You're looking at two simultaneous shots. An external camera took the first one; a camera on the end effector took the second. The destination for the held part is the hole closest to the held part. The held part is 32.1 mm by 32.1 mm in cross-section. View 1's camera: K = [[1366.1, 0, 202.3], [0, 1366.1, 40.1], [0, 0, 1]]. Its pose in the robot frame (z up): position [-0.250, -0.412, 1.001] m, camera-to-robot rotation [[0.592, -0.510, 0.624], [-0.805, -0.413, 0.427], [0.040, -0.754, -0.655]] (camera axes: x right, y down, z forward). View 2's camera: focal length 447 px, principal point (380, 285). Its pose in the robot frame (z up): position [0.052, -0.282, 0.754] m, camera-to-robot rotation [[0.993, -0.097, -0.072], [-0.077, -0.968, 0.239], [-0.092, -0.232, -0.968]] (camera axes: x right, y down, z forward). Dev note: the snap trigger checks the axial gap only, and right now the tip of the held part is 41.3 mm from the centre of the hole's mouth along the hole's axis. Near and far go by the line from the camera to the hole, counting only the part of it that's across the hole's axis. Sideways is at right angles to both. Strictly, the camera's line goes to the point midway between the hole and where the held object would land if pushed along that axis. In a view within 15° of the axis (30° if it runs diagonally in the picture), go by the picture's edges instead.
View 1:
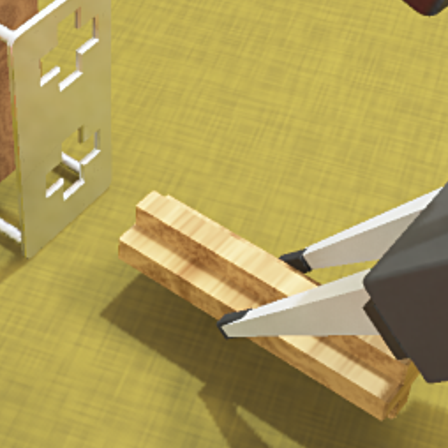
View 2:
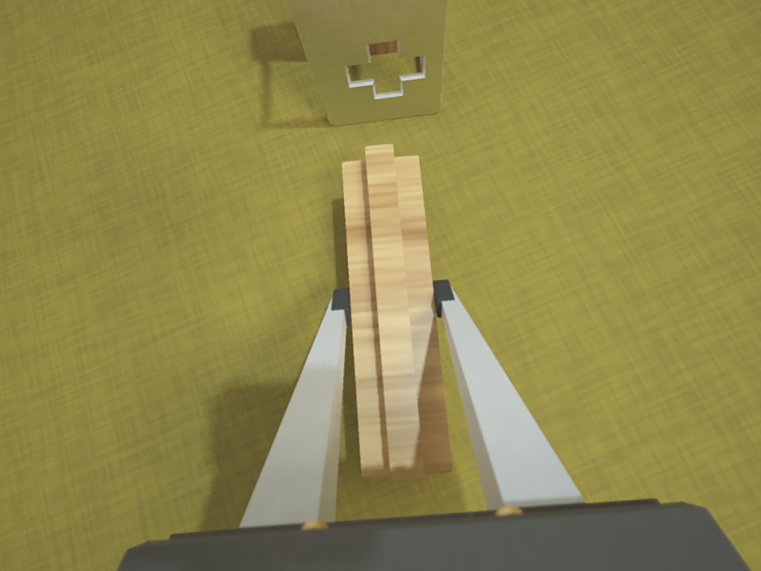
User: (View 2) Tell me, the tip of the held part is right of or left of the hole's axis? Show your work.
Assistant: Leading end at (380, 163), hole at (386, 72)
Gap along the axis ≈ 41.3 mm
Pushed straight in, it lands at (373, 81)
Its miss has a component of 13.2 px left
Scale that way ≈ 2.25 px/mm
Offset = 13.2 / 2.25 = 5.9 mm
Answer: Left
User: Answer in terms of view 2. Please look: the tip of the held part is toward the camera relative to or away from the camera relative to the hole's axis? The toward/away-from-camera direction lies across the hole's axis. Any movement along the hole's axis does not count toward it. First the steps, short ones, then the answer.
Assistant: View 2: leading end at (380, 163), hole at (386, 72)
View 1: leading end at (141, 225), hole at (73, 162)
Let g be the gap along the axis, d the offset away from view 2's camera, and s the offset to the right in view 2
s ≈ -5.9 mm
In view 2 it looks 35.0 mm out along the axis: 0.78 g + 0.63 d + 0.01 s = 35.0
In view 1 it looks 7.7 mm across the axis (down is positive): 0.61 d - 0.79 s = 7.7
Solving: g = 40.9 mm, d = 5.0 mm
Answer: Away
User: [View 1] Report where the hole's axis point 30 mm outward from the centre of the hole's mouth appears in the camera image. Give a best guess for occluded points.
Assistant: (129, 195)
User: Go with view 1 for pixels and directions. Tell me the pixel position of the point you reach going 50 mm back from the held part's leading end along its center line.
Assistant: (242, 285)
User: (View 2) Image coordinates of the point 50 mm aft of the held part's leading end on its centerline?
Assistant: (390, 275)
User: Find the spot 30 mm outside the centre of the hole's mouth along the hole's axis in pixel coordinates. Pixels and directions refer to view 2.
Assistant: (391, 132)
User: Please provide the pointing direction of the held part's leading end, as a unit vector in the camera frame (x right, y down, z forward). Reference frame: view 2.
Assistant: [-0.08, -0.97, 0.24]
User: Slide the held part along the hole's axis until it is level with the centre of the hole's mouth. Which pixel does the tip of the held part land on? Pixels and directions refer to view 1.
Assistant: (64, 178)
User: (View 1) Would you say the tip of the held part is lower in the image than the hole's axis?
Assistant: Yes
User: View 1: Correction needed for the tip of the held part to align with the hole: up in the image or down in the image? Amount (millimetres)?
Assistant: Up, 7.7 mm
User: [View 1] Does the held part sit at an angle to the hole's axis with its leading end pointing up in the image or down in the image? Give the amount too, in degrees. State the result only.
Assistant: 0°
